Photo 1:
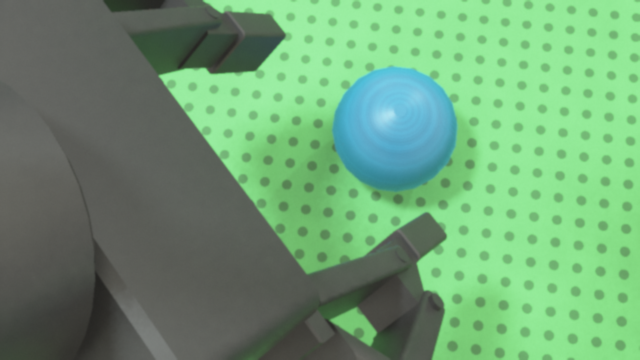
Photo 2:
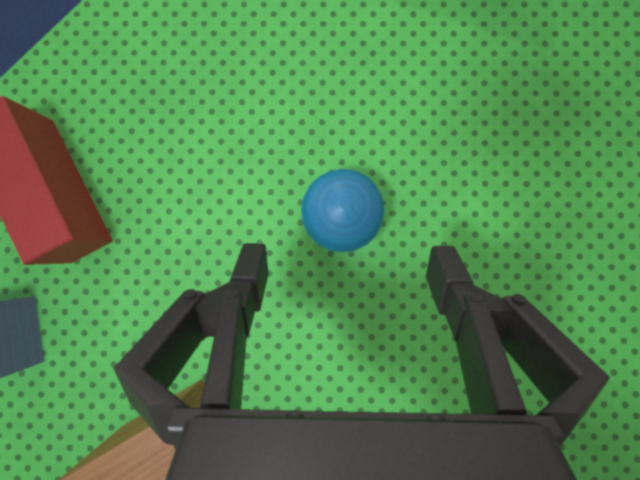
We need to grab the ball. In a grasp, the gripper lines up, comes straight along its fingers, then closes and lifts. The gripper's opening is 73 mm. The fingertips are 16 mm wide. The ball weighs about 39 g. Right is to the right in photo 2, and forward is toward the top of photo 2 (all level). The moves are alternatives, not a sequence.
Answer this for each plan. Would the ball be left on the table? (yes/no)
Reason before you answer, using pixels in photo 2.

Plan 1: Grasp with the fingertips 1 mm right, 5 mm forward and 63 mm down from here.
Open fingertips: (284, 251) and (400, 252)
Their height above the table: 14 mm
Way in: clear.
The fingers overlap it by 11 mm from their tips.
They meet a corner or a slope.
That's too steep for friction to hold.
Answer: yes

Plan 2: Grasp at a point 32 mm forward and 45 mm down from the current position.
Open fingertips: (281, 204) and (406, 206)
Their height above the table: 32 mm
Way in: clear.
The fingers overlap it by 21 mm from their tips.
Width at the pads: 47 mm
Once gripped, the pads press on it about 15° from head-on.
Weight: about 39 g
Center of mass: (342, 210)
The pads can hold that.
Answer: no

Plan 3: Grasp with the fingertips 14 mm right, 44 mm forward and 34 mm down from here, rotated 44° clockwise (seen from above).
Open fingertips: (321, 134) and (416, 225)
Their height above the table: 43 mm
Way in: clear.
The fingers overlap it by 12 mm from their tips.
They meet a corner or a slope.
That's too steep for friction to hold.
Answer: yes
